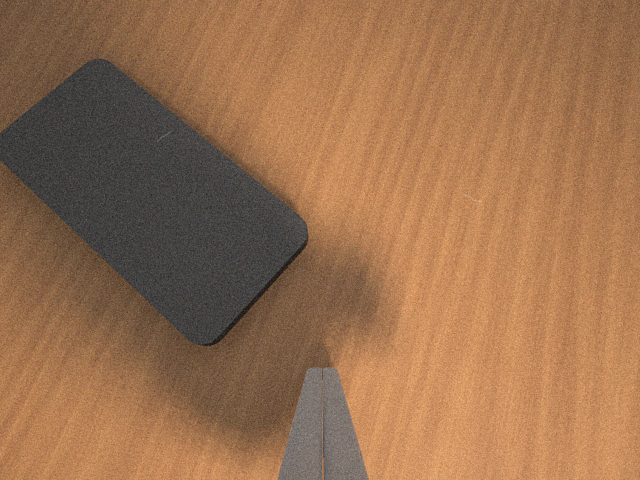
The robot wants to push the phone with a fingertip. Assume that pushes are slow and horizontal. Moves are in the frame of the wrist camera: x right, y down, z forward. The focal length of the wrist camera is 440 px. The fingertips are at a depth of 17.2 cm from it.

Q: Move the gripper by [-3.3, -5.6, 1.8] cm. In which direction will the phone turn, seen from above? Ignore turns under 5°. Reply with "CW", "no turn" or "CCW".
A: CCW

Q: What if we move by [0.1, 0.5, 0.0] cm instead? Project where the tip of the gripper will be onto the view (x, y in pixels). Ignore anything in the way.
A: [325, 384]

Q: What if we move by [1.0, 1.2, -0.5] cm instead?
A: [349, 407]
